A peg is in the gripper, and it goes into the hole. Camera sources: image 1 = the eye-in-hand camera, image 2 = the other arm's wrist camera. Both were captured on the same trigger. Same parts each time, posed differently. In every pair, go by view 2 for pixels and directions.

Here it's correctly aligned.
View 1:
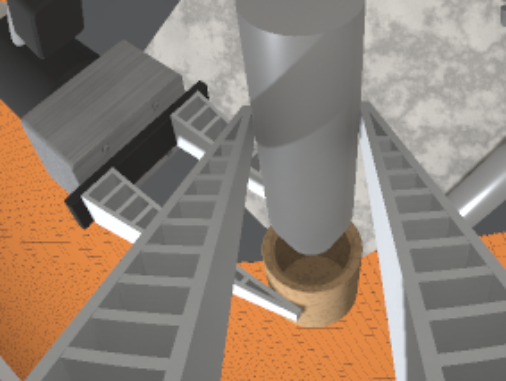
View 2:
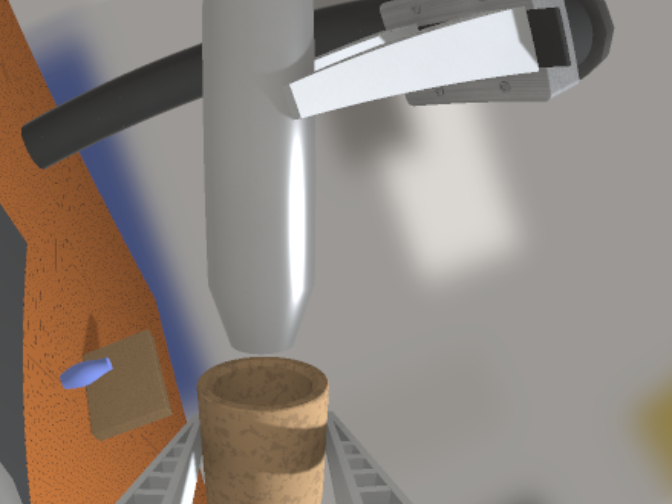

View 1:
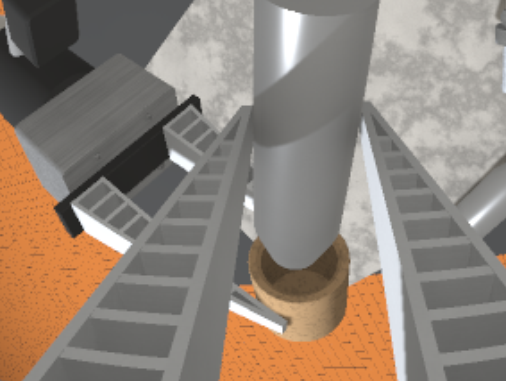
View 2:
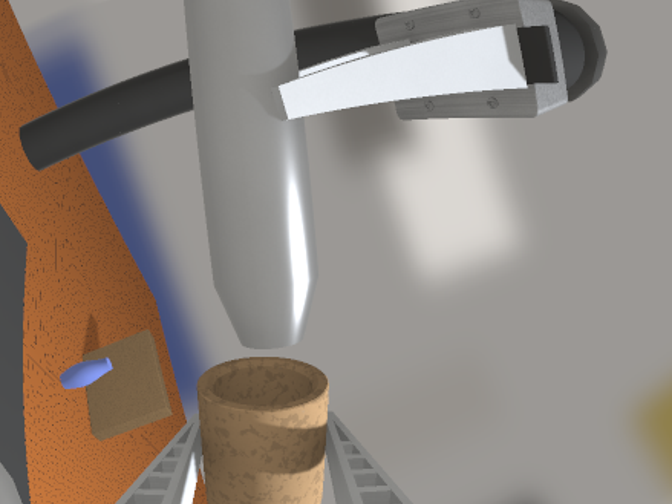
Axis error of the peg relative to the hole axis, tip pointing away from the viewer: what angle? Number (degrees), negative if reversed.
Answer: -3
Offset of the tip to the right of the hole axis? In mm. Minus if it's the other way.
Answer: 3.0
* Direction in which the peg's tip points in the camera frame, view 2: [0.10, 0.95, 0.30]
